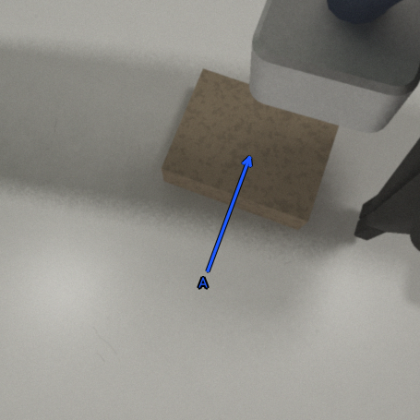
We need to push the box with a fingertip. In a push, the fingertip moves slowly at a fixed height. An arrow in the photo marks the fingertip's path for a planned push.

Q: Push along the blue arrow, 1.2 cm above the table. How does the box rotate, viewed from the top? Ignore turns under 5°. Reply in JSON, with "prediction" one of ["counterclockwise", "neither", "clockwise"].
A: {"prediction": "neither"}

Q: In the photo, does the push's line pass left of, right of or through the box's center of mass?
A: Through it

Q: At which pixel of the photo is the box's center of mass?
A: (250, 149)

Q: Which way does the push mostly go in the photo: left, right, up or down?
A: up
